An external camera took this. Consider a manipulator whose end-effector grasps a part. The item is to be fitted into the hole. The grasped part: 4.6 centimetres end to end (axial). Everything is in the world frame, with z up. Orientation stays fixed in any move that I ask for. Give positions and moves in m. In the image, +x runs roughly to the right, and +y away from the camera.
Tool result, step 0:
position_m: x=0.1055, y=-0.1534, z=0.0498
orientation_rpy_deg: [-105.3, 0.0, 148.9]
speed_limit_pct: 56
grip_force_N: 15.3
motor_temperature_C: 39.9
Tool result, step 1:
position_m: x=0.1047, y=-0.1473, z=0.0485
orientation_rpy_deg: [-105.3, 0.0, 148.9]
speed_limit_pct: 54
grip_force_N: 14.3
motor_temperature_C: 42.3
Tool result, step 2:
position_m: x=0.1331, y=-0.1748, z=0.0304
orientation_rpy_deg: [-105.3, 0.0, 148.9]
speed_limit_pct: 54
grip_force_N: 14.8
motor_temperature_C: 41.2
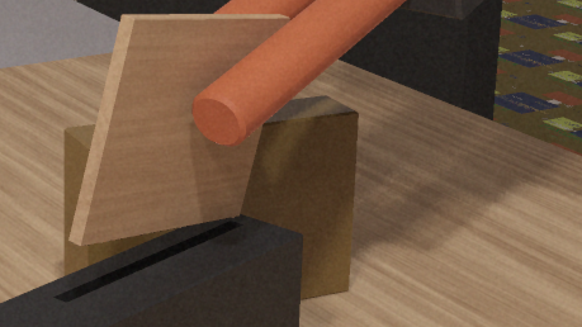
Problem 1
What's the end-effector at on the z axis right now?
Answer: 0.0304

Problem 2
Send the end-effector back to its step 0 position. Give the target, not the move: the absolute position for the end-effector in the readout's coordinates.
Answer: x=0.1055, y=-0.1534, z=0.0498

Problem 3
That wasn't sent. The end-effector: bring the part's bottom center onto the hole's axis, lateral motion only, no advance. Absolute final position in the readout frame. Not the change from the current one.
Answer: x=0.1320, y=-0.1741, z=0.0304
